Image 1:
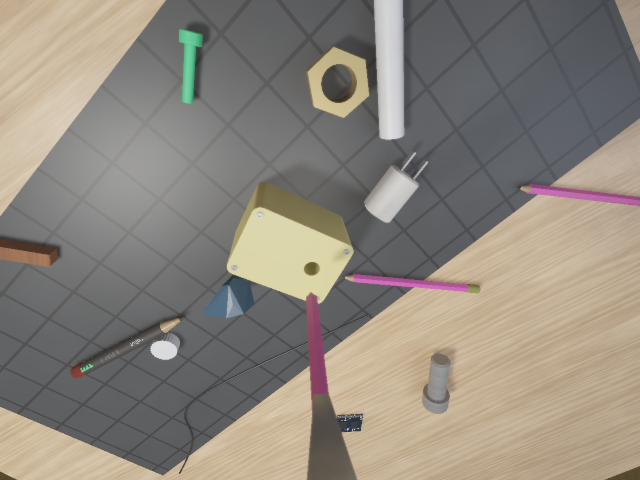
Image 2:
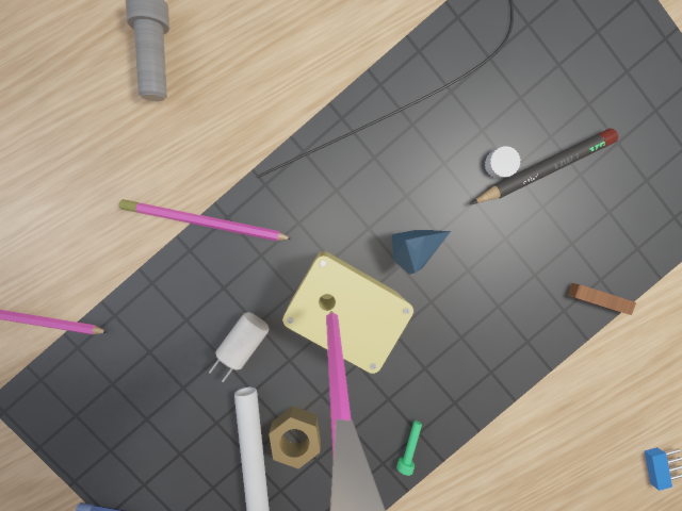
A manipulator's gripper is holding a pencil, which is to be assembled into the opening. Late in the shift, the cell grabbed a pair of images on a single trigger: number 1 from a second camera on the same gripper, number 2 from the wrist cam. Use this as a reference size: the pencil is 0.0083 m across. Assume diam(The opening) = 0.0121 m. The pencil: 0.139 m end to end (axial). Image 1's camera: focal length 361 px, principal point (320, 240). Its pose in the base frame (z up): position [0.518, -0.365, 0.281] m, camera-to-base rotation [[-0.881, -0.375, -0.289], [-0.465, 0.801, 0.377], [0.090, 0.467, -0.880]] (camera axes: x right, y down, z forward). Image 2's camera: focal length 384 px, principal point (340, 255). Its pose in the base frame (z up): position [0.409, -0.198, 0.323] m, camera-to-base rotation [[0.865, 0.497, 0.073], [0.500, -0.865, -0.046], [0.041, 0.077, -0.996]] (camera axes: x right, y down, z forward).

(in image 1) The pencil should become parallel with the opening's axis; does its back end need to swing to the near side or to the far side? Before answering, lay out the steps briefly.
If it were straight, the pencil would be seen about 36° from end-on
It's seen about 25° from end-on
Its back end leans 36 - 25 = 11° to the near side, so its leading end points to the far side
So: far side
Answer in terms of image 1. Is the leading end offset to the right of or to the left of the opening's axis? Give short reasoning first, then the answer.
Leading end at (311, 292), opening at (311, 268)
Gap along the axis ≈ 28.9 mm
Pushed straight in, it lands at (308, 269)
Its miss has a component of 3.6 px left
Scale that way ≈ 1.35 px/mm
Offset = 3.6 / 1.35 = 2.7 mm
So: left
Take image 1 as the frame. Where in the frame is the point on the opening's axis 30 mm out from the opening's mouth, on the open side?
(315, 292)
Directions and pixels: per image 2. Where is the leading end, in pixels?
(331, 311)
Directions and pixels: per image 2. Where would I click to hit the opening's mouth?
(327, 302)
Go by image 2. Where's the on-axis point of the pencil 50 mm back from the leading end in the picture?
(335, 352)
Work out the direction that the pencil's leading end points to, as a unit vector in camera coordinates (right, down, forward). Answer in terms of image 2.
[-0.06, -0.28, 0.96]
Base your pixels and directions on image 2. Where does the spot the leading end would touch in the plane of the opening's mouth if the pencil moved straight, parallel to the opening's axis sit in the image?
(330, 302)
